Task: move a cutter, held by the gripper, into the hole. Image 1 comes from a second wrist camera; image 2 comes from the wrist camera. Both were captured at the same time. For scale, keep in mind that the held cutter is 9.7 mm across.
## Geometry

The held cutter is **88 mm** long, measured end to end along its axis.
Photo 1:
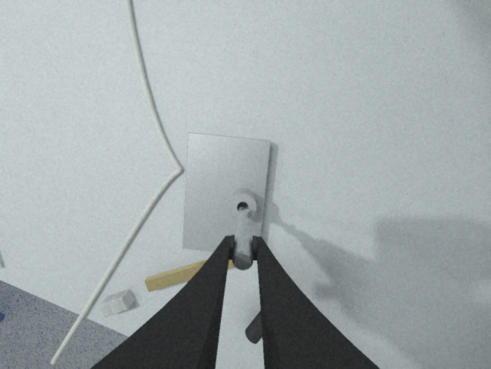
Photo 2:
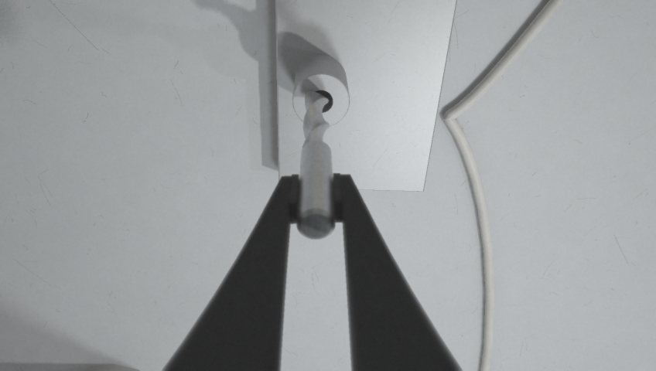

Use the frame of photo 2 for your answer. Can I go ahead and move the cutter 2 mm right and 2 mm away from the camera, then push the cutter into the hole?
Yes. It's already straight, so go ahead.
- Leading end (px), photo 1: (244, 210)
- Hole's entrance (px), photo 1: (242, 207)
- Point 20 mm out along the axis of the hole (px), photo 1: (242, 214)
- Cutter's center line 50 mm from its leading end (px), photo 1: (243, 231)
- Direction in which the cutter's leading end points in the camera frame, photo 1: [0.01, -0.15, 0.99]
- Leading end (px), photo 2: (316, 97)
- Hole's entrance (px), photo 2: (321, 101)
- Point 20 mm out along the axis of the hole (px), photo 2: (321, 120)
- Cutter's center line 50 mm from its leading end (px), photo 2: (316, 155)
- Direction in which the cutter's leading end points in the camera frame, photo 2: [-0.02, -0.53, 0.85]
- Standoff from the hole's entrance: 1 mm
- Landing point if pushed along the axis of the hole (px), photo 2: (316, 96)
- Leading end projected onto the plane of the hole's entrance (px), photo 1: (244, 209)
